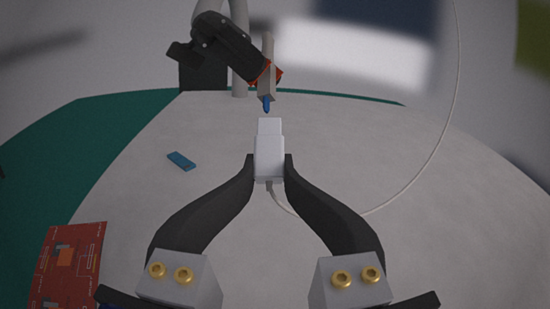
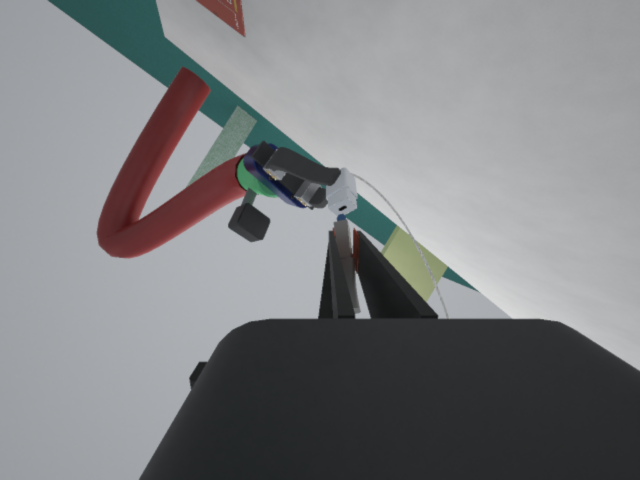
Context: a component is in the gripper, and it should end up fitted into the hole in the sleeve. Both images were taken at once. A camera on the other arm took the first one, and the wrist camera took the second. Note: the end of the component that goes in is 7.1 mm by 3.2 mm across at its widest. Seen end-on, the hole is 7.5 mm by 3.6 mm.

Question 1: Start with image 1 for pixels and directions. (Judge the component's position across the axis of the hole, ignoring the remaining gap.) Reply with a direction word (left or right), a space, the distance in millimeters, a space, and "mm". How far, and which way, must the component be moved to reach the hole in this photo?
right 2 mm
